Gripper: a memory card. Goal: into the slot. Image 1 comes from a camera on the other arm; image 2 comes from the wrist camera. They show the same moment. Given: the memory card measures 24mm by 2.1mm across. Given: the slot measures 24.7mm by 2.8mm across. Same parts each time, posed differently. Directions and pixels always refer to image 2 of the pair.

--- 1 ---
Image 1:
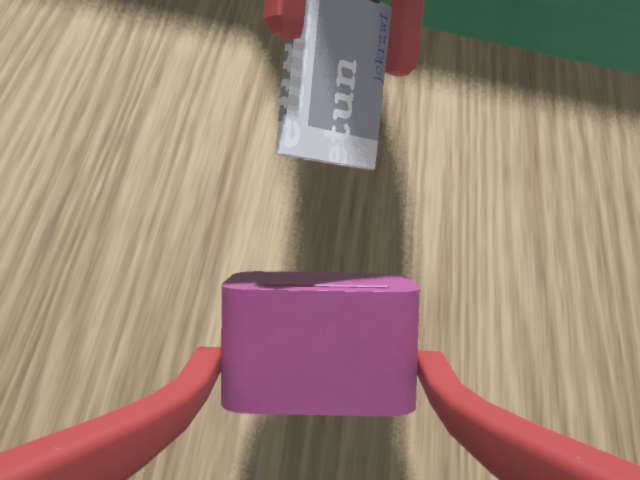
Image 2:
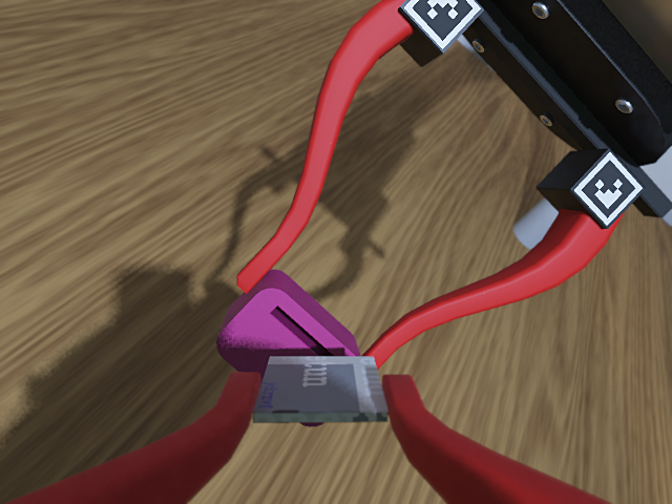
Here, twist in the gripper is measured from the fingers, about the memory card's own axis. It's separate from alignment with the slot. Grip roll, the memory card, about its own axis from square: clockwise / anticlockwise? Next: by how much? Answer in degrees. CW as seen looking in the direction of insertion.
1° anticlockwise
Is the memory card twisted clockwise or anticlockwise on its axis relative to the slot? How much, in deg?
44° anticlockwise
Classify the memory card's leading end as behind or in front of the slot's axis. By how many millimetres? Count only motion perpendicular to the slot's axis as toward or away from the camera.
2.7 mm in front
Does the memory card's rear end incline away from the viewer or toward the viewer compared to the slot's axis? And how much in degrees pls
3° toward
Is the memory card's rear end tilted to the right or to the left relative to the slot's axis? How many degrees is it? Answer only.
3° left
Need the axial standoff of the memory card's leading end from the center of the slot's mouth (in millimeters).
23.9

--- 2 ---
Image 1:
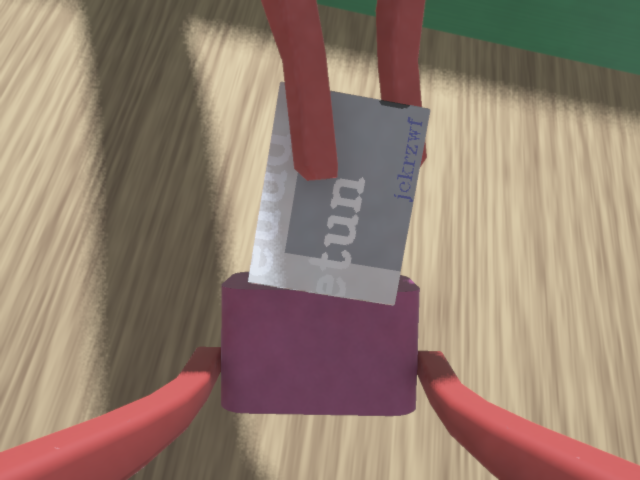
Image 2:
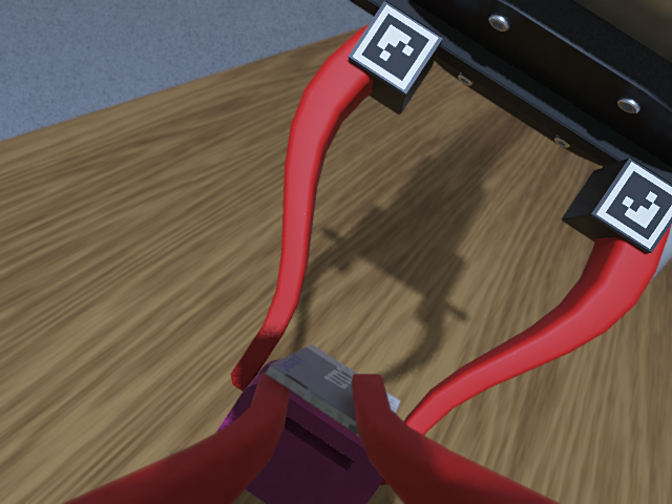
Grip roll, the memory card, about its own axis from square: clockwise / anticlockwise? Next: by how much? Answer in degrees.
30° clockwise
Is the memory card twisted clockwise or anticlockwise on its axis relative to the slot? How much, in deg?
3° anticlockwise
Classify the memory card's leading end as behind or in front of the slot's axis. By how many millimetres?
18.0 mm in front
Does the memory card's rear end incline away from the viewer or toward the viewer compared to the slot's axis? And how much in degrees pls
3° toward
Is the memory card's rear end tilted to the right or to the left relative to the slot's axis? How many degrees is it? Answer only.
8° left
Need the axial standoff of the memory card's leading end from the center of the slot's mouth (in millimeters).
1.9

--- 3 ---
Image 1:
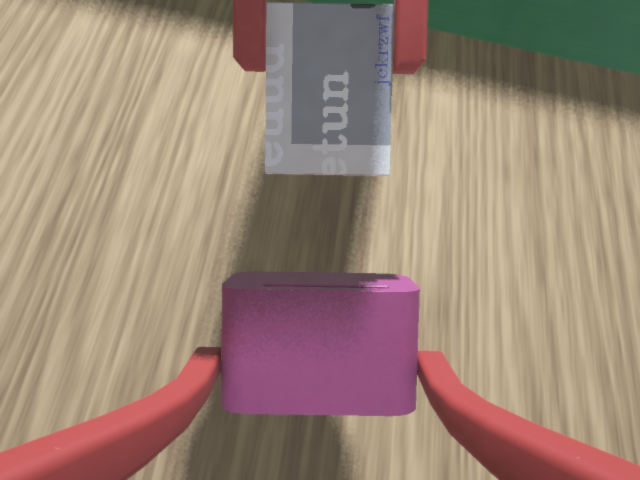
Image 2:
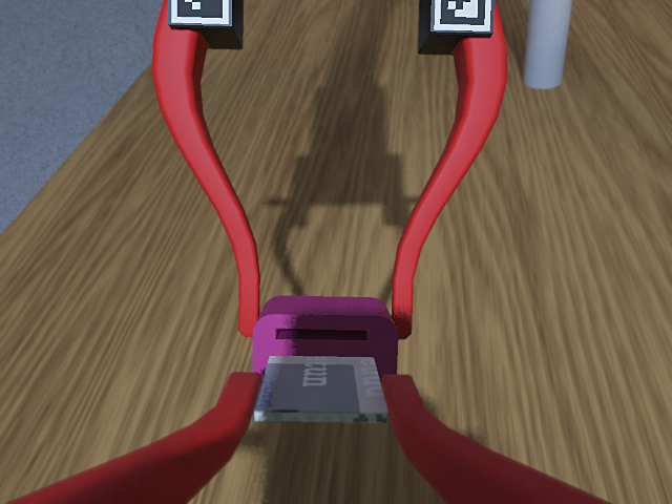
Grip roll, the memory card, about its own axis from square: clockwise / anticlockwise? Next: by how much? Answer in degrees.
0°
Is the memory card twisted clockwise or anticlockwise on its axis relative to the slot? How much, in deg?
0°
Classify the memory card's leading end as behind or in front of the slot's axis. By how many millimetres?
0.0 mm
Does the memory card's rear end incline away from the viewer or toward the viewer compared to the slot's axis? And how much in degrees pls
0°
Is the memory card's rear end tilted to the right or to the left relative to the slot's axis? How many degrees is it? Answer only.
0°
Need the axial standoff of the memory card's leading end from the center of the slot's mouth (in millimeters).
21.8

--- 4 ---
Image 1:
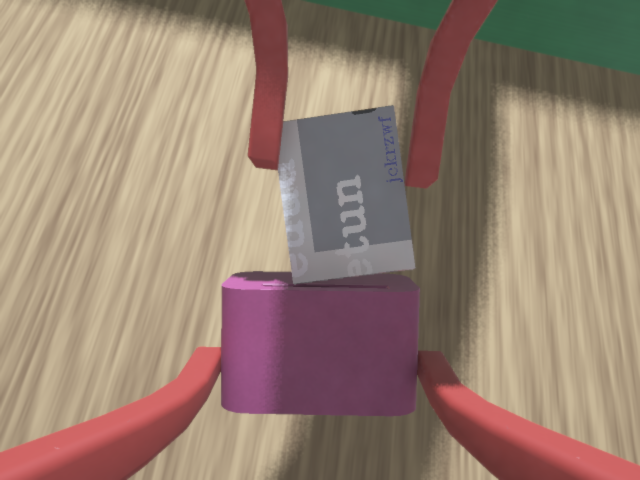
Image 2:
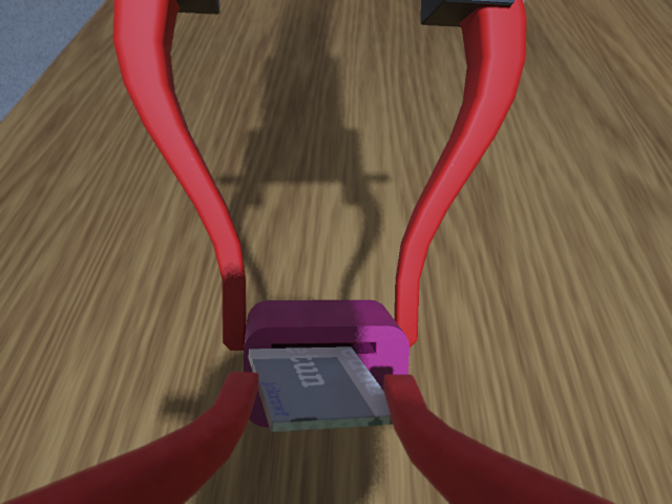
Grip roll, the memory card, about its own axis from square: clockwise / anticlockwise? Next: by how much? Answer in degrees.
4° clockwise
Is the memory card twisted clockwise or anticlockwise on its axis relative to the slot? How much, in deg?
3° clockwise
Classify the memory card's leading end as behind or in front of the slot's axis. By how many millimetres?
1.5 mm in front
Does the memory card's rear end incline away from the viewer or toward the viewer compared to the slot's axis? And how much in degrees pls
6° away
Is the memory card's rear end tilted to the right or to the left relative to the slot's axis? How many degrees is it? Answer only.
7° right
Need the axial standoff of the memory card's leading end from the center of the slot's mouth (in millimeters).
2.0

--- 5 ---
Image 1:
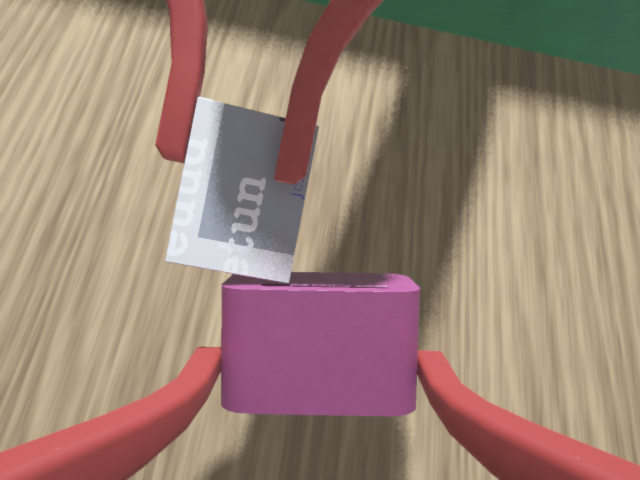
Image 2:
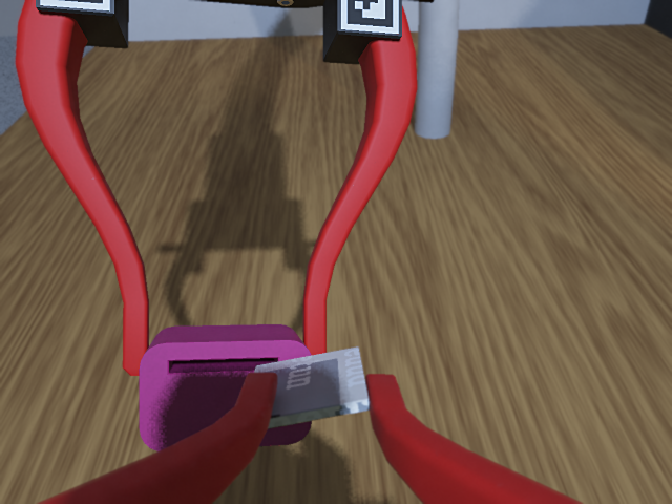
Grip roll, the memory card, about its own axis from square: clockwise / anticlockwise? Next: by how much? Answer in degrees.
12° anticlockwise
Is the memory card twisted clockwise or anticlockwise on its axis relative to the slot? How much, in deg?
12° anticlockwise
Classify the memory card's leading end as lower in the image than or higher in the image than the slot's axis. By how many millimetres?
0.9 mm higher
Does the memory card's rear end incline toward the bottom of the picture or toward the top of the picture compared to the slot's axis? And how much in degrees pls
6° down
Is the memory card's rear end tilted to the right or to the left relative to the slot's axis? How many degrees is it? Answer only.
10° left
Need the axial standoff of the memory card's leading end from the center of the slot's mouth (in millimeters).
2.4

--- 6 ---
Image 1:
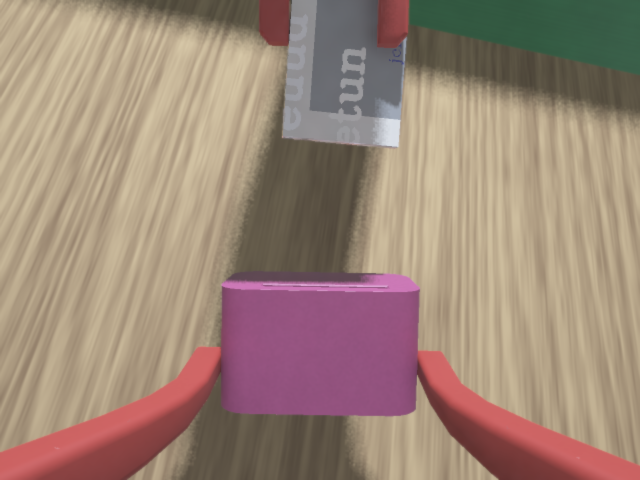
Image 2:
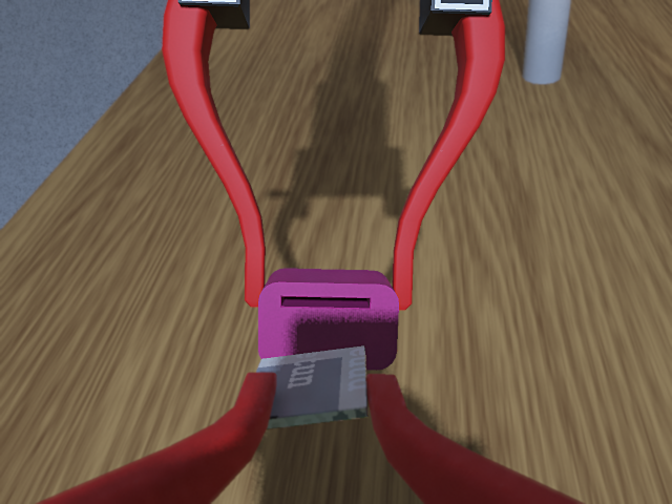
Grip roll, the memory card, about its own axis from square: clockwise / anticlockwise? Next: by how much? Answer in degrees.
10° anticlockwise
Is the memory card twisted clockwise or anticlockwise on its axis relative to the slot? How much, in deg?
10° anticlockwise
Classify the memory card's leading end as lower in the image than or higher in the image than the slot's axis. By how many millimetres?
6.4 mm lower
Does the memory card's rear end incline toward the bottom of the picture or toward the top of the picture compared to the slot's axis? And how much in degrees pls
3° down
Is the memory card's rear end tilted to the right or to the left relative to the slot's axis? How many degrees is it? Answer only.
3° left
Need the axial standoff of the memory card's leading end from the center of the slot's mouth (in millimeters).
28.6
